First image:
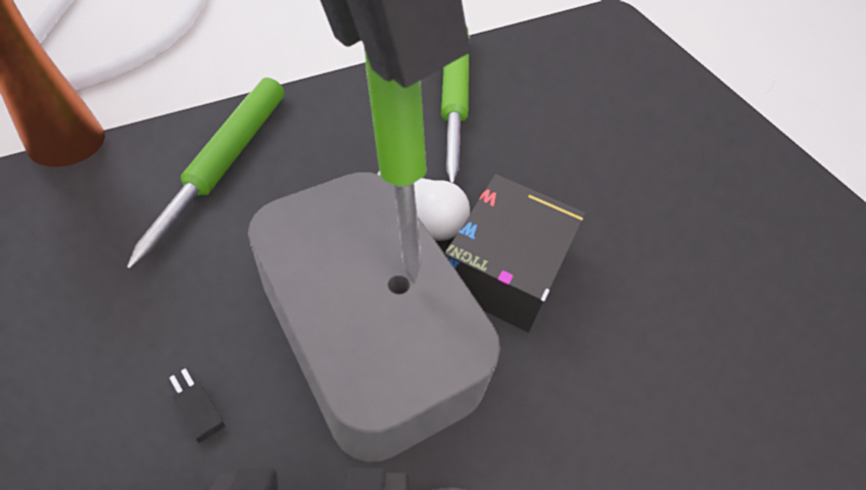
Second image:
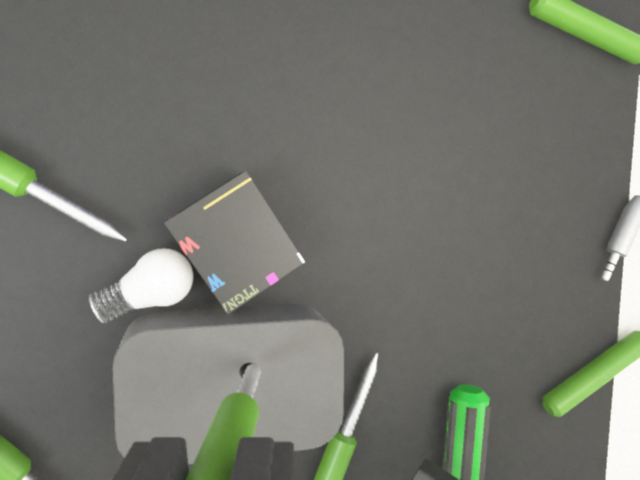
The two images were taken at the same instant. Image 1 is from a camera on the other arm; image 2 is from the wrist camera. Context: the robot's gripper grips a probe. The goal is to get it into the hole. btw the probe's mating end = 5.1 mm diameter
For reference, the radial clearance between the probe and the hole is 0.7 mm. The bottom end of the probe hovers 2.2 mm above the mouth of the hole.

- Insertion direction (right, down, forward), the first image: [-0.08, 0.58, 0.81]
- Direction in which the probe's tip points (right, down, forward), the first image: [0.05, 0.74, 0.67]
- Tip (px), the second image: [256, 363]
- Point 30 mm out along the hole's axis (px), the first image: [403, 220]
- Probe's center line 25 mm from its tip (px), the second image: [245, 392]
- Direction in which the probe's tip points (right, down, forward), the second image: [0.00, -0.10, 0.99]
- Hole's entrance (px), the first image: [398, 284]
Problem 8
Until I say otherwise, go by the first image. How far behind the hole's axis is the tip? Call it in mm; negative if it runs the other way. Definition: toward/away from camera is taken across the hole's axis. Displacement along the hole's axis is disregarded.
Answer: 0
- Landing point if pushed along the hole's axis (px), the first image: [413, 287]
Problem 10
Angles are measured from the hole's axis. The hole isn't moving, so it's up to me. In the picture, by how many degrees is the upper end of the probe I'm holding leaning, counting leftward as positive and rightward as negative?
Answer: 8°
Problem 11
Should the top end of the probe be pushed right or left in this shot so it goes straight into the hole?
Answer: Right.
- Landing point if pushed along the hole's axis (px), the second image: [255, 361]
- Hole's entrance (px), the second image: [248, 371]
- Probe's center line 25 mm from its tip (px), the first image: [407, 214]
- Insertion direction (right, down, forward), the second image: [-0.24, -0.10, 0.97]
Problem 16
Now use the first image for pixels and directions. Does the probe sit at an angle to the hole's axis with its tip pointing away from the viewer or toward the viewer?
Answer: Toward
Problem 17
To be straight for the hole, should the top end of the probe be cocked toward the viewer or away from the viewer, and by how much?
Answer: Toward the viewer, 12°
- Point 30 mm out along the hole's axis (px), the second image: [259, 406]
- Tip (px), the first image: [414, 282]
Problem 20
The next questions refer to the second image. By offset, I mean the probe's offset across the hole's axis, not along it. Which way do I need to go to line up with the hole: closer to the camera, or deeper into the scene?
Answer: Deeper into the scene.
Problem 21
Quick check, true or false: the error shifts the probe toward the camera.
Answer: True
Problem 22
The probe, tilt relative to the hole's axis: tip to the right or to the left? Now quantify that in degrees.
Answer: 14° right
